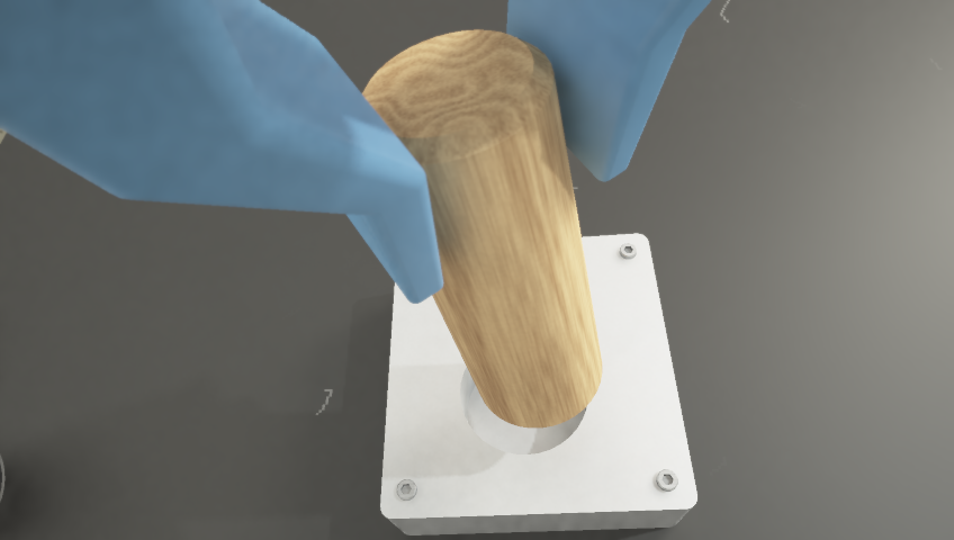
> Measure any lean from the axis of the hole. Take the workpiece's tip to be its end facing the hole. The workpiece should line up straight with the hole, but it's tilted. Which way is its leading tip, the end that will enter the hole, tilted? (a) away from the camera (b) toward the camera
b

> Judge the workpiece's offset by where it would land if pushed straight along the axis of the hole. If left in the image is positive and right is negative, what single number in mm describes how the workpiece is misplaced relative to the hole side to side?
-3.6 mm

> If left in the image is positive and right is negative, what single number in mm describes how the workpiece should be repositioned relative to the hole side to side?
+3.6 mm

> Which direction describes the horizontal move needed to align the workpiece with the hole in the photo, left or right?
Left

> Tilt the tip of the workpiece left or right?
Left

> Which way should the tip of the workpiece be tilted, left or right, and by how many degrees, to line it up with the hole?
Left, 8.1 degrees

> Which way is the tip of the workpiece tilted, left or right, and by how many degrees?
Right, 8.1 degrees

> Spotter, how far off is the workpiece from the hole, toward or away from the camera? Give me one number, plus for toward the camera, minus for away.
+3.1 mm

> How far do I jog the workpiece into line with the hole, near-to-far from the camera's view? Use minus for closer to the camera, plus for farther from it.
+3.1 mm
